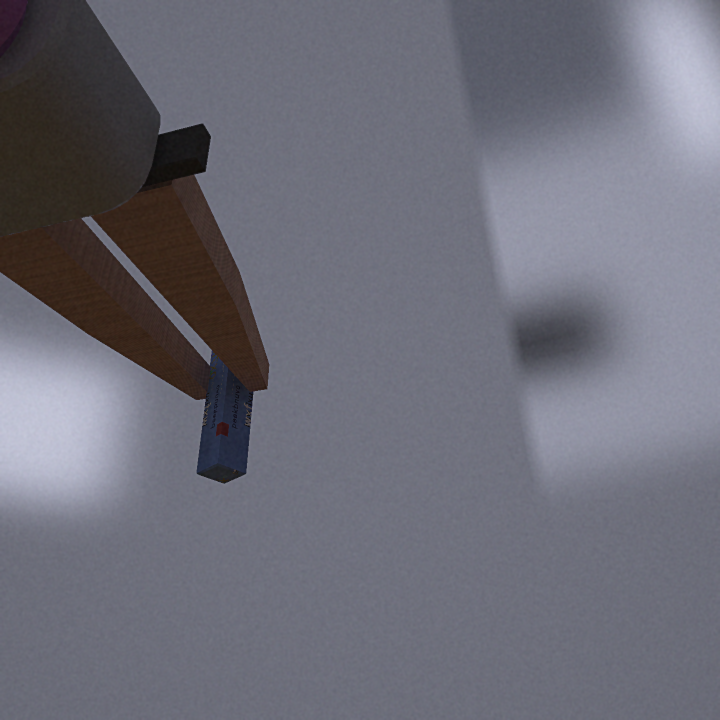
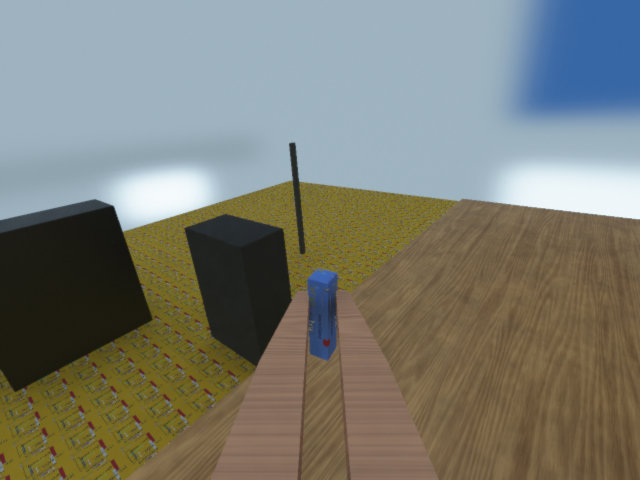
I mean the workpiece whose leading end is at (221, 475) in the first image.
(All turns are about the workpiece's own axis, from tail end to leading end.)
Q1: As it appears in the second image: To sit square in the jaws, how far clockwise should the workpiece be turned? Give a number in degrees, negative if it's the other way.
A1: -27
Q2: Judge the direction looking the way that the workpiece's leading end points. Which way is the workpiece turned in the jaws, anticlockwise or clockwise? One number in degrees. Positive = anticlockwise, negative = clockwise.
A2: -27
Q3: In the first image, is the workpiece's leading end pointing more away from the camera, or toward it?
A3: toward
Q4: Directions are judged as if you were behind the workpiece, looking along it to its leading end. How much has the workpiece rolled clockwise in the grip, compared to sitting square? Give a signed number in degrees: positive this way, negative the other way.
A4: 27
